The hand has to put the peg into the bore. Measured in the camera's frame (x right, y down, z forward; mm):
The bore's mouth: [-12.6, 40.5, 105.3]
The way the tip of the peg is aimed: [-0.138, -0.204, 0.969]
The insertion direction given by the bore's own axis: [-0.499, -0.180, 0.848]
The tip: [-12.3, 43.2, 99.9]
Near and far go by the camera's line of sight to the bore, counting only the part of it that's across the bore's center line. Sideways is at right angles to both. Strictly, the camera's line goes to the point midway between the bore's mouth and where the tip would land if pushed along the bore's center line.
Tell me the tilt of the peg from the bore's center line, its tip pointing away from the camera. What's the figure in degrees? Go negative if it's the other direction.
11.2
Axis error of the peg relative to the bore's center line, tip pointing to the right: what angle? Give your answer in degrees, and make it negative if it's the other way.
19.0
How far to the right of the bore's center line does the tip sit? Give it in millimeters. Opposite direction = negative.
-3.0
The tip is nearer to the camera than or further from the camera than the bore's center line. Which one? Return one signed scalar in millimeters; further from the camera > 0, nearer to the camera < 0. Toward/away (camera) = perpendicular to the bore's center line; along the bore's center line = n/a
0.1
